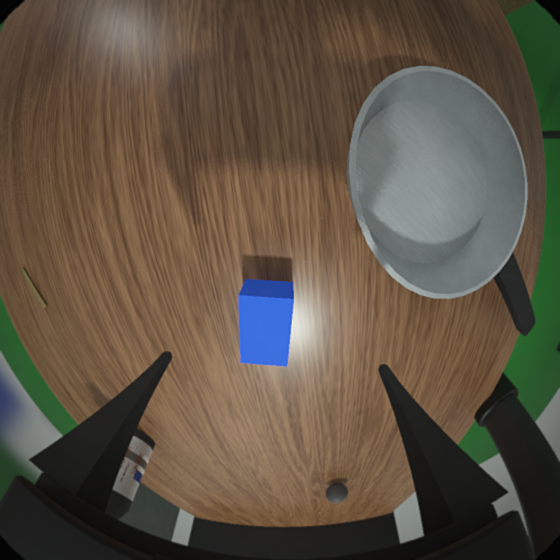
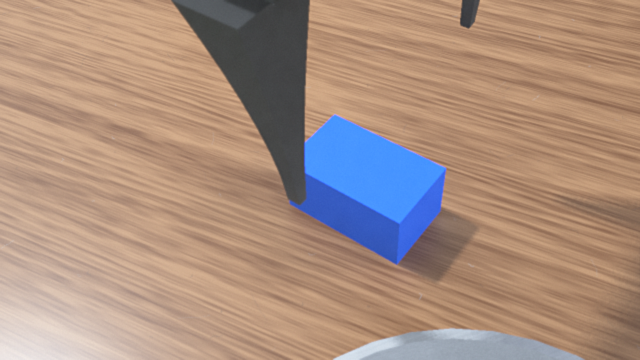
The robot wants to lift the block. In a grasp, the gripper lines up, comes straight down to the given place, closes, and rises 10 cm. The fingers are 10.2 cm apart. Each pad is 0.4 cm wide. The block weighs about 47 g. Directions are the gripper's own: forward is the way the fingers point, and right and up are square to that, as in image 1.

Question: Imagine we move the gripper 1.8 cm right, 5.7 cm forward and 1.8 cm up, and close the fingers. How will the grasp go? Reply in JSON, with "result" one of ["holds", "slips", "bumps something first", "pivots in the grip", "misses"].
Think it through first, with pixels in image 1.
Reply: Open fingertips: (229, 280) and (382, 288)
Their height above the table: 1.9 cm
Way in: clear.
Between the pads: nothing. They close 0.4 cm to the side of it.
Answer: {"result": "misses"}

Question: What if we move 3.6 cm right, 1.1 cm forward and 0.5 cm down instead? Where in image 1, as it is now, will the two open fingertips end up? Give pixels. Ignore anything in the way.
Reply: (245, 356) and (424, 357)

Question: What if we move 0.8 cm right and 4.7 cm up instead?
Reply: (170, 263) and (421, 277)

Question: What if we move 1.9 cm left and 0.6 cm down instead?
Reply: (143, 357) and (340, 376)

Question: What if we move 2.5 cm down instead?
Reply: (181, 388) and (366, 399)
